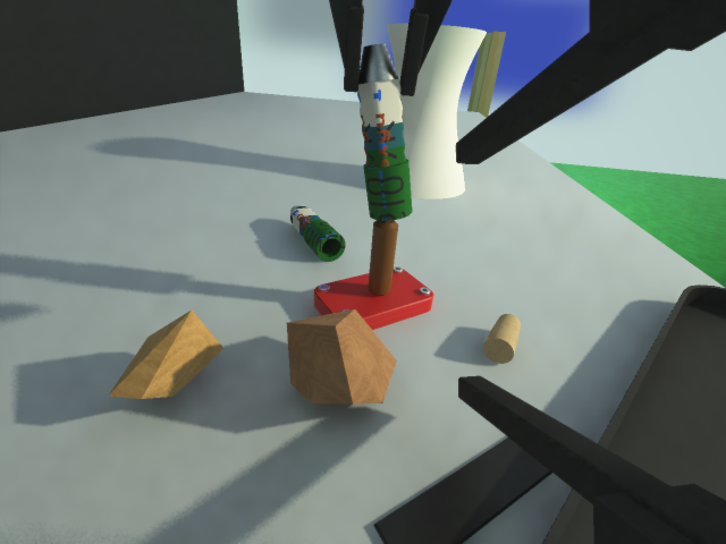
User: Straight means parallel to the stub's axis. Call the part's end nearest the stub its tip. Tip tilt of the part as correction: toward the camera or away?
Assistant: As correction, the tip should be tilted 2° away from the camera.
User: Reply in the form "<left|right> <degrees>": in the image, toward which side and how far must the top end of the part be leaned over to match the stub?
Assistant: right 11
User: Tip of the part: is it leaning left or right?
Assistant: Right.
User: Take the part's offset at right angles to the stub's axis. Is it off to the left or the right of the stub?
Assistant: right
